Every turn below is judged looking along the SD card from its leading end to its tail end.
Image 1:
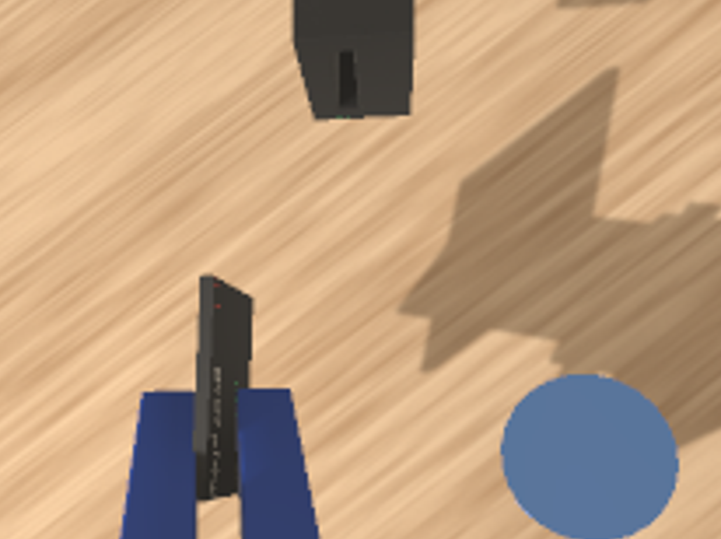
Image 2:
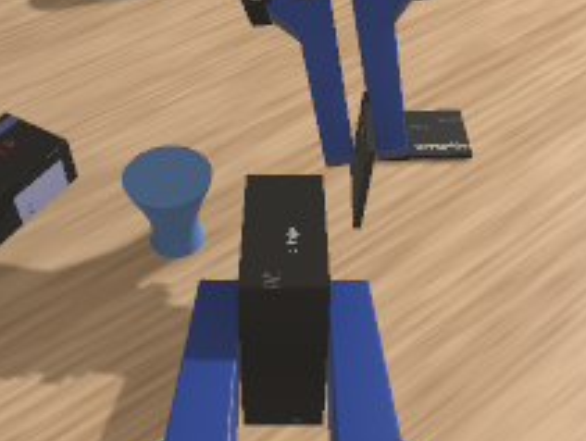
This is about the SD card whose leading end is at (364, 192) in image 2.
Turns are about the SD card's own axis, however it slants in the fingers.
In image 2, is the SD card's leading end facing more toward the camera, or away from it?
toward
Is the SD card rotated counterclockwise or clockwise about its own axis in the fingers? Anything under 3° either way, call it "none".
clockwise
